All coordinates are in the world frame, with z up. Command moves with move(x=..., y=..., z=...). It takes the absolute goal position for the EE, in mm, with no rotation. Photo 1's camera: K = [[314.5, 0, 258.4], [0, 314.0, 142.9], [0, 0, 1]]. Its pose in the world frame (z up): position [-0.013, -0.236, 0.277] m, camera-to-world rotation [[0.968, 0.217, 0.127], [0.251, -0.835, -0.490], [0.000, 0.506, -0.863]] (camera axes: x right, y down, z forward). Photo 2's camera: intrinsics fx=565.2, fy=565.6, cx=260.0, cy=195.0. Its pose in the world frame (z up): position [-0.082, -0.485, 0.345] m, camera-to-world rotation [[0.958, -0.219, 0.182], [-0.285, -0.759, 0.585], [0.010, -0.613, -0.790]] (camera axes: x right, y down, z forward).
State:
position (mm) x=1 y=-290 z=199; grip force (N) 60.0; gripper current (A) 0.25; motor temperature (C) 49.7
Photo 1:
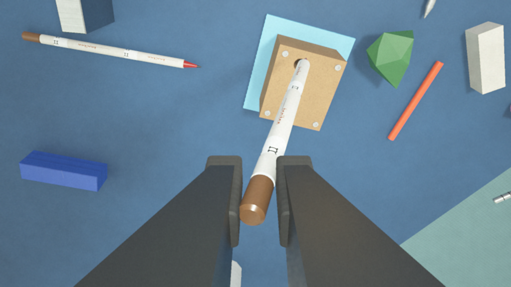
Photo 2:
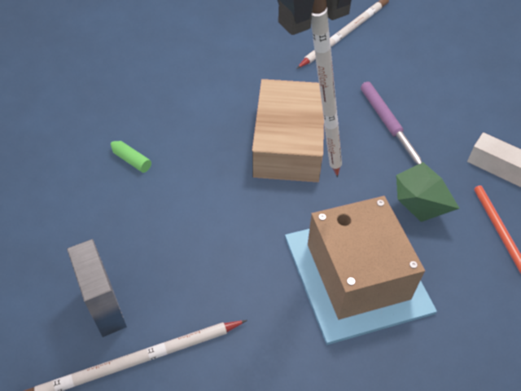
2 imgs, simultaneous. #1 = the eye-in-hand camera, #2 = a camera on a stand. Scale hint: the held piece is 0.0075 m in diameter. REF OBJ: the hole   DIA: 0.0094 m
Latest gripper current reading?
0.25 A
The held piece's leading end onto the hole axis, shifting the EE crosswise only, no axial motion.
move(x=5, y=-303, z=199)
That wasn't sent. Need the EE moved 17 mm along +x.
move(x=18, y=-290, z=199)
